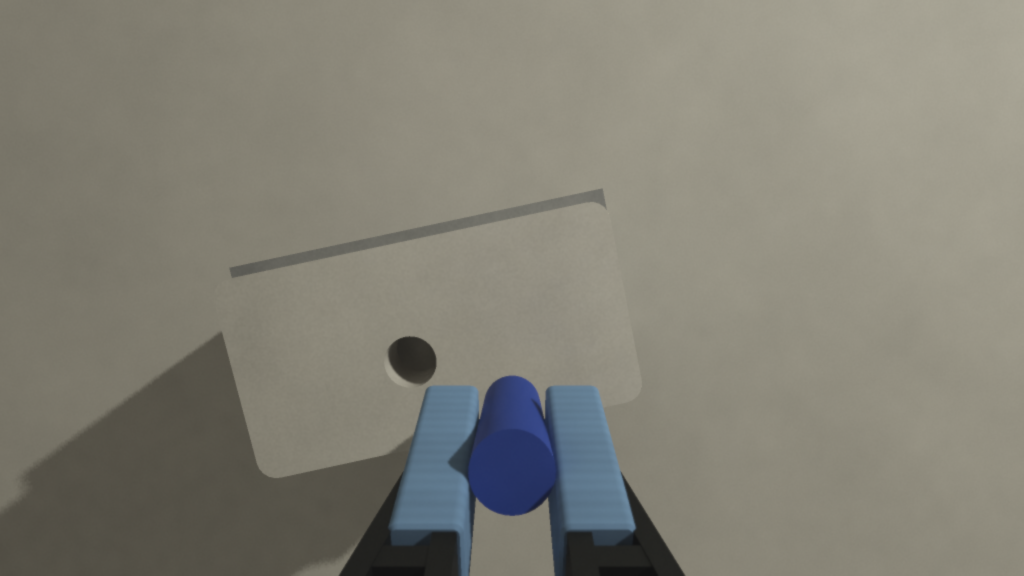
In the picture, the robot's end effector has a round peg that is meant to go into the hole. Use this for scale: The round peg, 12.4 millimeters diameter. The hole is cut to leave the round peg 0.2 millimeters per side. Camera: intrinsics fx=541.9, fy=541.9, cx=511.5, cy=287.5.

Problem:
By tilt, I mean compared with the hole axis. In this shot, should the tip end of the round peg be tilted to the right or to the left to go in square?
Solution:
It should be tilted to the left.
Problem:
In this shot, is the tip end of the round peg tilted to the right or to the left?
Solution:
It's tilted to the right.
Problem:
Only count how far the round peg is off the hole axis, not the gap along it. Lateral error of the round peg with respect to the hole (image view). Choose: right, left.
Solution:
Right
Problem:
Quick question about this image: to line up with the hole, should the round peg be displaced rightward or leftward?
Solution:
It should be displaced leftward.
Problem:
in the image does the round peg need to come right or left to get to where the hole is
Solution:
left
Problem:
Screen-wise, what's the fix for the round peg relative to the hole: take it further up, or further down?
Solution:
Take it further up on the screen.
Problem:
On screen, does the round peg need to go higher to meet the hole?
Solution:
Yes
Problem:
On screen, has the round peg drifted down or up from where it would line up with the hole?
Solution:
Down
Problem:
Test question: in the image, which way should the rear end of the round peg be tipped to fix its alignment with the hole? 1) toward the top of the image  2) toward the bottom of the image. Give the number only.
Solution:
2
